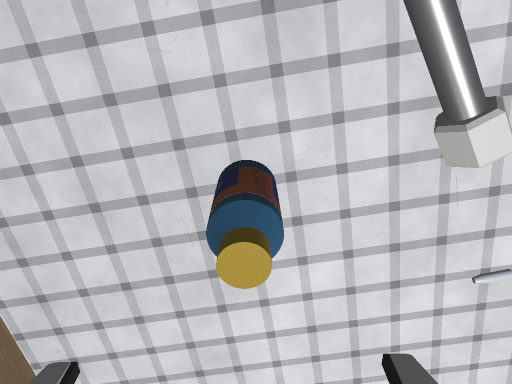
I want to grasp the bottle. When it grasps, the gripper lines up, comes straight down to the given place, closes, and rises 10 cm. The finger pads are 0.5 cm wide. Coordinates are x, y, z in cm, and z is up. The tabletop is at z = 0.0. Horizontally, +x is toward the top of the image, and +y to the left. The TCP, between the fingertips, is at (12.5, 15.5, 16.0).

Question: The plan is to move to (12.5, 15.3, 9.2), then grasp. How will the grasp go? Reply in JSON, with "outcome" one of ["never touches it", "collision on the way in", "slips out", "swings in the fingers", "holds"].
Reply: {"outcome": "holds"}

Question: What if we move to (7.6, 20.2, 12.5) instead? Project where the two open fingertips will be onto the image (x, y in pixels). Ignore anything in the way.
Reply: (35, 379) and (246, 374)

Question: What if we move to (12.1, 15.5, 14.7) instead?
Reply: (97, 343) and (368, 336)

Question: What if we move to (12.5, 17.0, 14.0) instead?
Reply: (64, 322) and (326, 315)

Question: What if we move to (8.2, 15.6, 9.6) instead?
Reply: (145, 324) and (330, 320)
